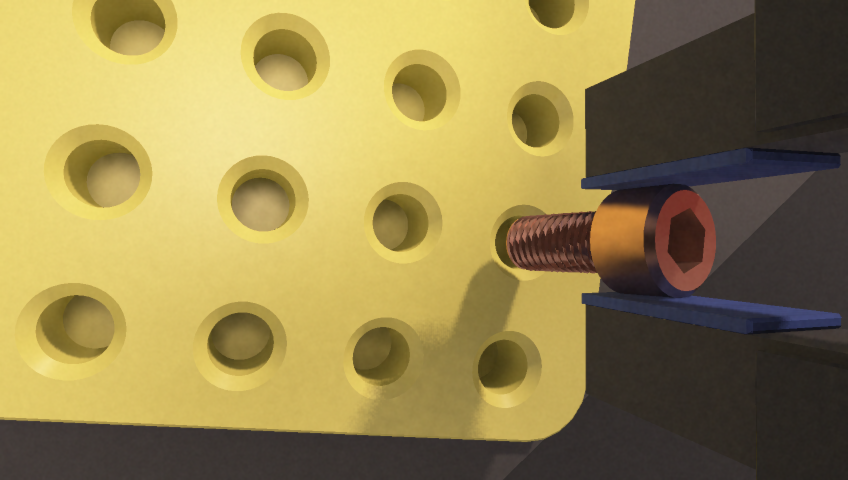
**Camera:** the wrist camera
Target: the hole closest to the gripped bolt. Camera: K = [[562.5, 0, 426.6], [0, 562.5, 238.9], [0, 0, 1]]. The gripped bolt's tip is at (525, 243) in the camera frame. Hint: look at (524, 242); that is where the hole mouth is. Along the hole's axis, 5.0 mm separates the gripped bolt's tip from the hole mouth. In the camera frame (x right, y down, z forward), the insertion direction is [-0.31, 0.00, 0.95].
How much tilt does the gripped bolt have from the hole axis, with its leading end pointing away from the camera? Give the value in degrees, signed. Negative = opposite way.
-14
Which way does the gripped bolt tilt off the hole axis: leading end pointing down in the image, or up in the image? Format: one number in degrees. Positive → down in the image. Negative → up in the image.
1
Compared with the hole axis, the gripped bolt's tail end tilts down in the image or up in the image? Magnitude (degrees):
Up, 1 degree
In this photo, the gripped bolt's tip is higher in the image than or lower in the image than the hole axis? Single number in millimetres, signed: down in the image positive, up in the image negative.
0
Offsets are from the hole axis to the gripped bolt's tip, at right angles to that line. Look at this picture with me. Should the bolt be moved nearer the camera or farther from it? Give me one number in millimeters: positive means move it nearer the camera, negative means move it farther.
-2 mm
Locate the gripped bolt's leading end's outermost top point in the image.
(525, 216)
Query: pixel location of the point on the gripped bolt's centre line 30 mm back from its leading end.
(675, 240)
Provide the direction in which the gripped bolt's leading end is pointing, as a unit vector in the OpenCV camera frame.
[-0.53, 0.02, 0.85]
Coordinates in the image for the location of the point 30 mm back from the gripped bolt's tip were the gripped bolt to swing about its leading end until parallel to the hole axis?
(635, 244)
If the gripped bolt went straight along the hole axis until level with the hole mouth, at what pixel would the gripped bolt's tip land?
(513, 243)
